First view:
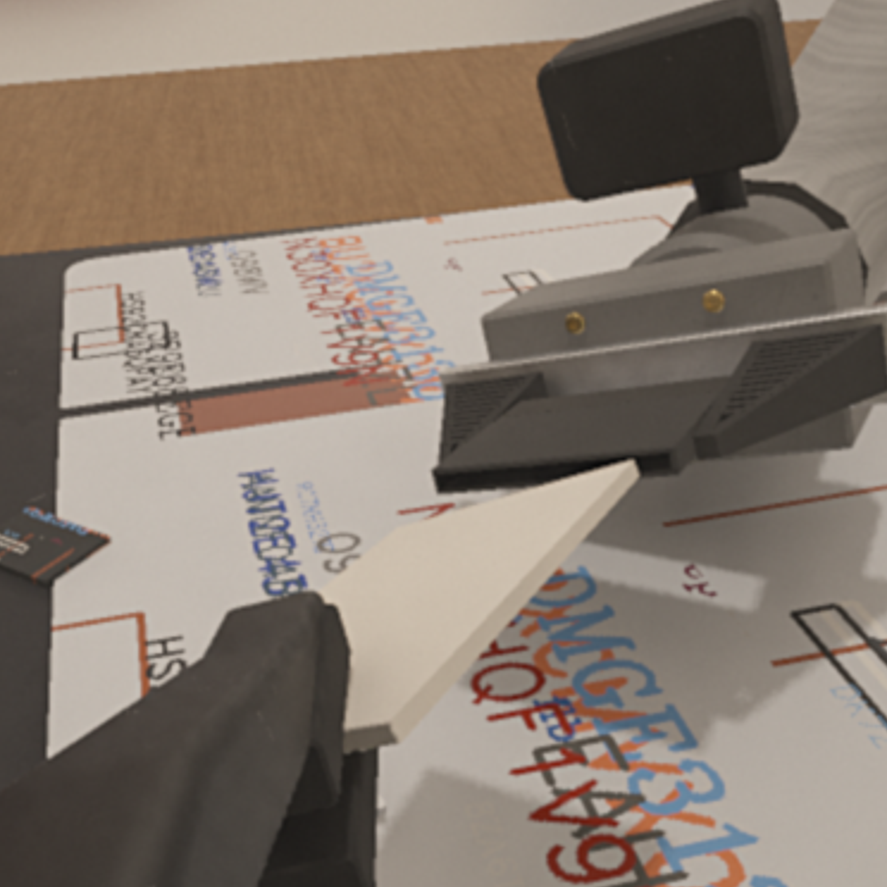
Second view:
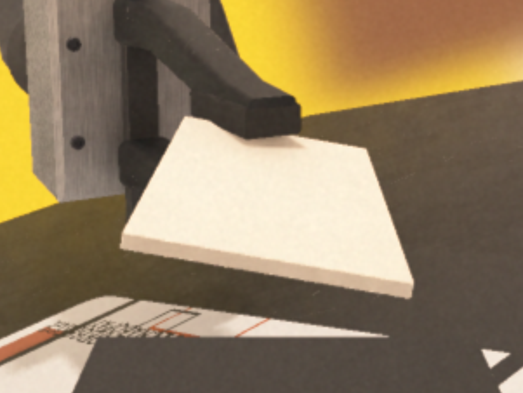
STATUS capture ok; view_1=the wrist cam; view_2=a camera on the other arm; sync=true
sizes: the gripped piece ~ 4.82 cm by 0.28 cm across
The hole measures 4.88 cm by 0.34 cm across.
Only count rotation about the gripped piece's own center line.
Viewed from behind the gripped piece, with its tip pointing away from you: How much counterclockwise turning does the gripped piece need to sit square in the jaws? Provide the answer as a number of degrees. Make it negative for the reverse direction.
-10.5
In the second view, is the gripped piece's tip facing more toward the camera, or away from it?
toward
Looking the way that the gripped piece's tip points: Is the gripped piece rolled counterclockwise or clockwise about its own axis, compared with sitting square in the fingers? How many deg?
10.5° counterclockwise
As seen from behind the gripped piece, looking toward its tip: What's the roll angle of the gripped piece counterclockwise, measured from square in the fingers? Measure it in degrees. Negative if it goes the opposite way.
10.5
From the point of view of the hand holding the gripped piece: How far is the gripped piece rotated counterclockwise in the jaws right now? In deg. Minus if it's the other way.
10.5
